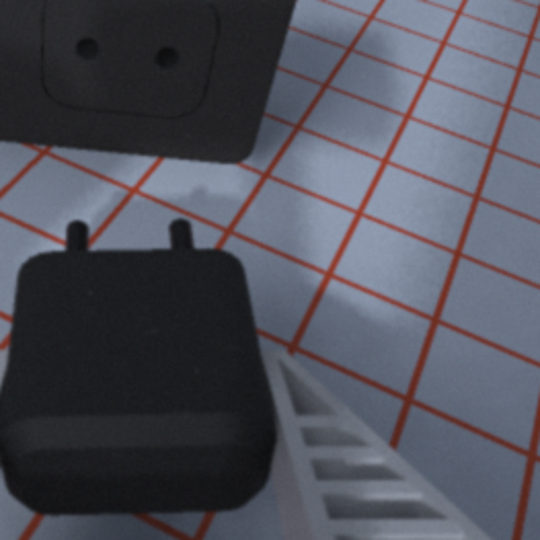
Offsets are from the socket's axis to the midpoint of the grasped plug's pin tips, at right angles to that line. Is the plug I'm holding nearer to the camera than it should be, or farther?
It's nearer than it should be.
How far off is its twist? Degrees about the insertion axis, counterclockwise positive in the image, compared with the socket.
+7
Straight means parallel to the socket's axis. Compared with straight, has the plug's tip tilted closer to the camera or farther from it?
Farther from the camera.
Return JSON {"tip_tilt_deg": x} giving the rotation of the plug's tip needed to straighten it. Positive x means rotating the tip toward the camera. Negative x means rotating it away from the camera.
{"tip_tilt_deg": 5}
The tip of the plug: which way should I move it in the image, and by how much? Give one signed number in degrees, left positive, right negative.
-2°
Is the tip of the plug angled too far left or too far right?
Too far left
